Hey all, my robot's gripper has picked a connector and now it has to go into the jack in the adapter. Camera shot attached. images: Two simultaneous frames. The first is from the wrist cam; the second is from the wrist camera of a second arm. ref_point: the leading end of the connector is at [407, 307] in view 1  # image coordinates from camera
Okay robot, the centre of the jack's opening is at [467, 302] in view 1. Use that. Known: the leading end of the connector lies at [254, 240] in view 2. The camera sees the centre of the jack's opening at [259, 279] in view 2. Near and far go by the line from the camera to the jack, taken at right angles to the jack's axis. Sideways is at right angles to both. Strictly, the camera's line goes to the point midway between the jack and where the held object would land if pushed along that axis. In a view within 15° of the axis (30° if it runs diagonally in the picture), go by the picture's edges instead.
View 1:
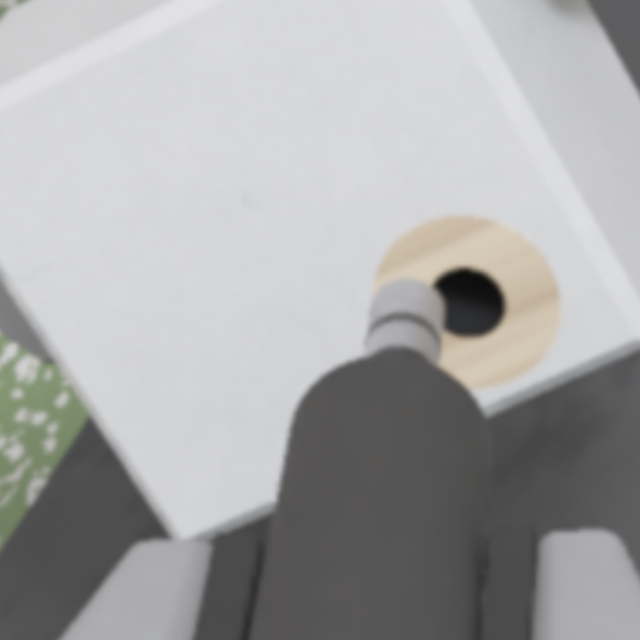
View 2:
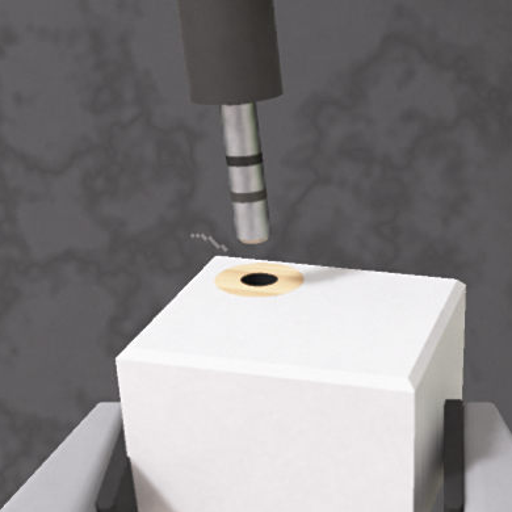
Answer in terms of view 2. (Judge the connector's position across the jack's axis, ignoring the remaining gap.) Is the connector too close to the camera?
Yes.

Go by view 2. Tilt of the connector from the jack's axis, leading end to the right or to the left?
Right

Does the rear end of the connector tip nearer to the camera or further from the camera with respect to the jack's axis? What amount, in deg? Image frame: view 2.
Further, 5°

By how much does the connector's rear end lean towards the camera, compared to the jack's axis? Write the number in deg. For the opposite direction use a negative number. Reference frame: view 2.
-5

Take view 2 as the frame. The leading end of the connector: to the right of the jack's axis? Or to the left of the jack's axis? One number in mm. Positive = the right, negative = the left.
0
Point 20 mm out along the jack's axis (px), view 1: [396, 491]
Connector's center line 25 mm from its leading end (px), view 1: [374, 571]
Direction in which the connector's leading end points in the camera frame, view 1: [-0.04, -0.49, 0.87]
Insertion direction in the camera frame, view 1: [0.07, -0.47, 0.88]
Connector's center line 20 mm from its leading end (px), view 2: [228, 29]
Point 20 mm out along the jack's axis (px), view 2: [248, 84]
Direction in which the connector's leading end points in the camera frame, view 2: [0.05, 0.90, 0.44]
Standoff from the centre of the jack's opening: 5 mm
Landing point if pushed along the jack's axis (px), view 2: [257, 290]
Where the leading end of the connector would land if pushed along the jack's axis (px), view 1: [426, 261]
